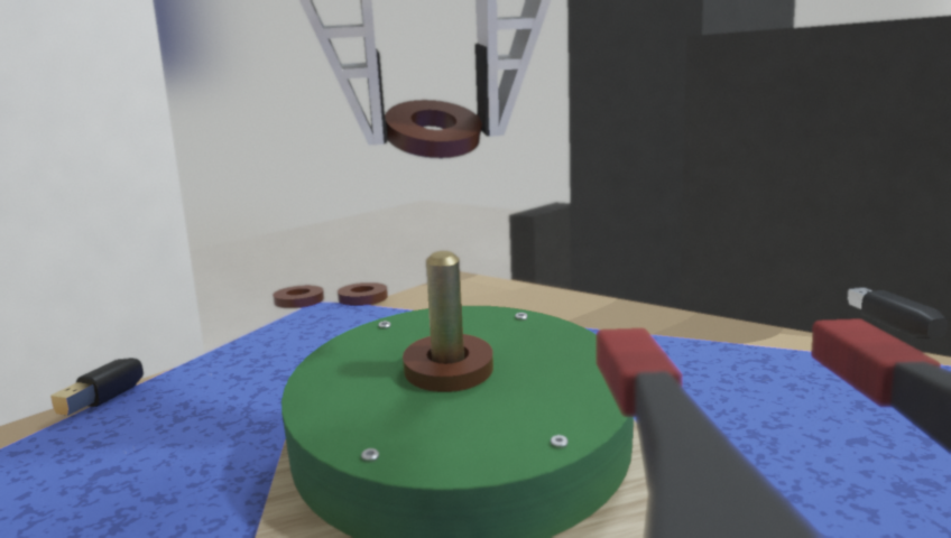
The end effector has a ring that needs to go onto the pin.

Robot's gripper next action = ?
Tilt the ring's back end 7.3° to the left and 15.0° away from the viewer, pivoting on its leading end. Shift the ring 12.0 mm toward the viewer. Then slide it straight on.
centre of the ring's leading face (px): [432, 136]
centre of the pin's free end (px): [442, 254]
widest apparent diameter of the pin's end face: 23 px
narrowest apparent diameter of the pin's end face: 8 px
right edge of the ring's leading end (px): [479, 139]
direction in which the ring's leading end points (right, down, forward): [-0.10, 0.81, 0.58]

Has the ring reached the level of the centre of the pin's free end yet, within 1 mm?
no
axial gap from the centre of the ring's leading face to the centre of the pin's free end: 31.6 mm
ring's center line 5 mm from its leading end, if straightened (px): [431, 119]
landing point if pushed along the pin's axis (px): [438, 240]
